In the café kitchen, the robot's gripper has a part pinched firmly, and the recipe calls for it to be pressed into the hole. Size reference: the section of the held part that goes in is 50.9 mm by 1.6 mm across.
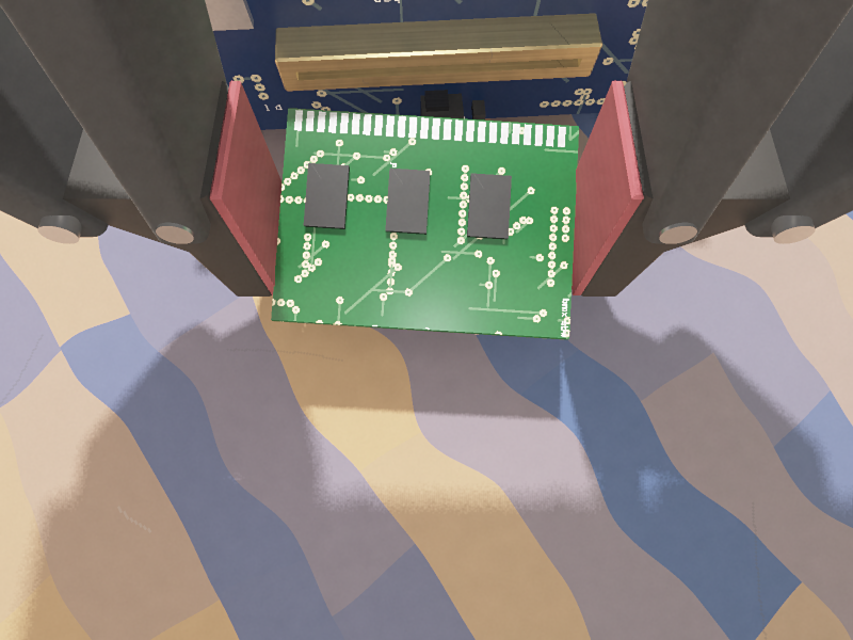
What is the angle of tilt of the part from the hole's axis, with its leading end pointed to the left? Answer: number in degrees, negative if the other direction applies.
-8
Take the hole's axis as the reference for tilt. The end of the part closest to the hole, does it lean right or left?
It leans right.
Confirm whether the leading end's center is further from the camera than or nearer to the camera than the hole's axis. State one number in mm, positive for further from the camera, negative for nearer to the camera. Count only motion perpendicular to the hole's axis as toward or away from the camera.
0.5
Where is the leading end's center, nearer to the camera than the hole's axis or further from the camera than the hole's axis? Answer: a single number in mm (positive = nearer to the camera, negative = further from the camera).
-0.5
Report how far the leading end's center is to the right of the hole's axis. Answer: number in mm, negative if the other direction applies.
-1.8
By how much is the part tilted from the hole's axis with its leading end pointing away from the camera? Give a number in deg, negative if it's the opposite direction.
-13
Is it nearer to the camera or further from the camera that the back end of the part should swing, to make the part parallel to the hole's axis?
Nearer
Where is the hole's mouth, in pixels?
x=439, y=69
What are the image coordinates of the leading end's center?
x=433, y=118
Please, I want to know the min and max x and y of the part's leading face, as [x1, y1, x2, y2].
[291, 107, 575, 129]
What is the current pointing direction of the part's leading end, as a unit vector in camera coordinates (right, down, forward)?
[0.06, -1.00, 0.06]
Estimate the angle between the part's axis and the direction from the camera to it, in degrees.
66°
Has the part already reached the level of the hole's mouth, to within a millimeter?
No
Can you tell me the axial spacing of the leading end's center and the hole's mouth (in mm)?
9.9 mm
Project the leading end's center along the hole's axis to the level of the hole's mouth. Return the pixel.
x=429, y=72
